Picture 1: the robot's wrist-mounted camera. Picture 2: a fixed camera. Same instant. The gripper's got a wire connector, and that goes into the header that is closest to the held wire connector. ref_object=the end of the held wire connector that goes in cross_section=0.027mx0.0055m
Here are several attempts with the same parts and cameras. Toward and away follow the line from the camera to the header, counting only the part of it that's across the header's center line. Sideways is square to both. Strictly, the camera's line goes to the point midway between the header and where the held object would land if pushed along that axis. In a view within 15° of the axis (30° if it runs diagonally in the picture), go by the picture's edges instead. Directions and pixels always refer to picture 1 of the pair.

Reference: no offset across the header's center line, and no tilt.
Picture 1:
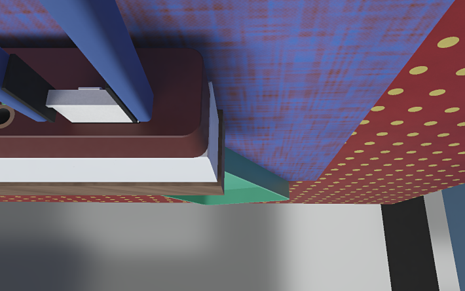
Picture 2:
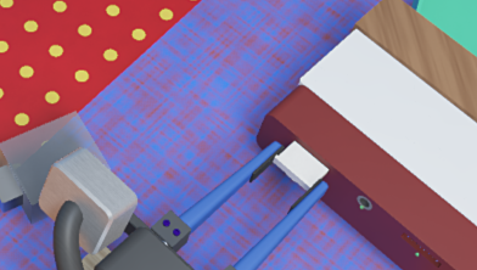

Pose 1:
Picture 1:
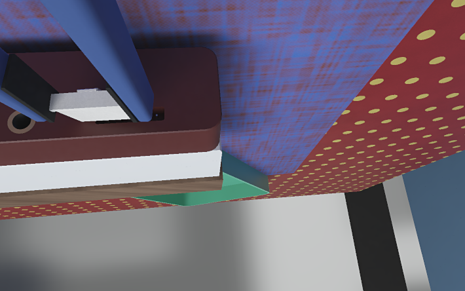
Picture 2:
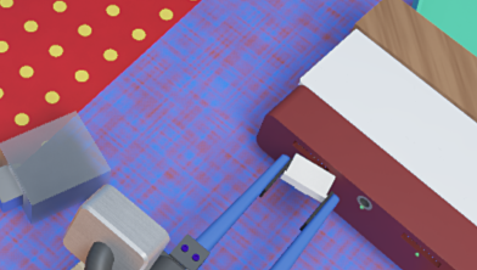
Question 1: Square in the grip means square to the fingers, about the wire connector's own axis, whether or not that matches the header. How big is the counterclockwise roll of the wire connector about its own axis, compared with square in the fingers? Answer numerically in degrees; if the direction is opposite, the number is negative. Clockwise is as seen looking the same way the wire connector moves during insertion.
0

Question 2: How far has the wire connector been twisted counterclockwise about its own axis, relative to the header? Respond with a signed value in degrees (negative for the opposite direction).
-6

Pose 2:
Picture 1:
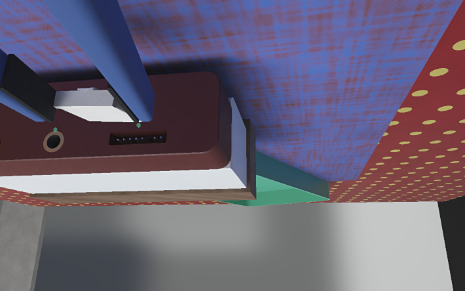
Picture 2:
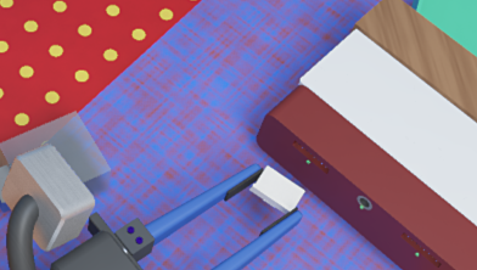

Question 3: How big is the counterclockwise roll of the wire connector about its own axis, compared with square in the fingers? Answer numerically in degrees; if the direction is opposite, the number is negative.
-8

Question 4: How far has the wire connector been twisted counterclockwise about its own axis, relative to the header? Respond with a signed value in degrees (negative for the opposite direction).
-8

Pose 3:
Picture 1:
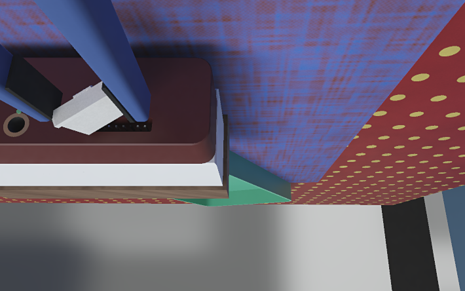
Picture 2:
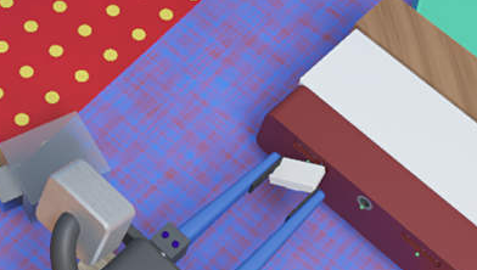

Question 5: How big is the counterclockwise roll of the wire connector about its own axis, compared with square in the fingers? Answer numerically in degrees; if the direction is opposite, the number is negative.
27

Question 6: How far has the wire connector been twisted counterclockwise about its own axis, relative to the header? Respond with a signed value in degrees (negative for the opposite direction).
26

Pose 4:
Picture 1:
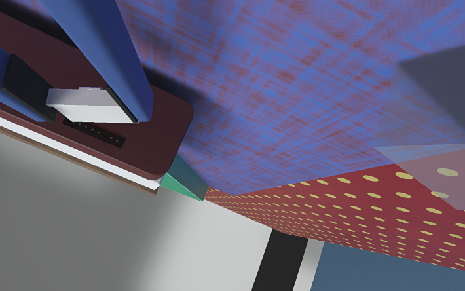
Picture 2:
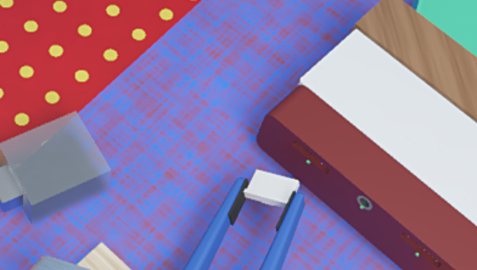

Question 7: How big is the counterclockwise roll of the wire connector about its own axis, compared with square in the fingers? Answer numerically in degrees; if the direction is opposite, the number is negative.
-2

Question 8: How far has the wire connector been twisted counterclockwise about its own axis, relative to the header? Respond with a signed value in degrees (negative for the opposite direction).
19
